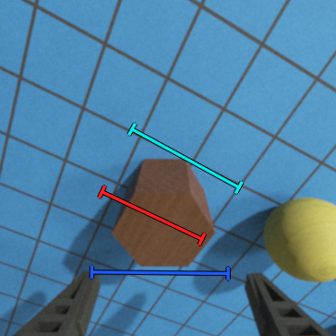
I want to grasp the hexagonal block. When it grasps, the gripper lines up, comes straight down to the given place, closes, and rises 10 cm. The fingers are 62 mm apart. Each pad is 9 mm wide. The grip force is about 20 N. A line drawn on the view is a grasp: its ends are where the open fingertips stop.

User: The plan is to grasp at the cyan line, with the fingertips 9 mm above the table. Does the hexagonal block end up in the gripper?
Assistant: No
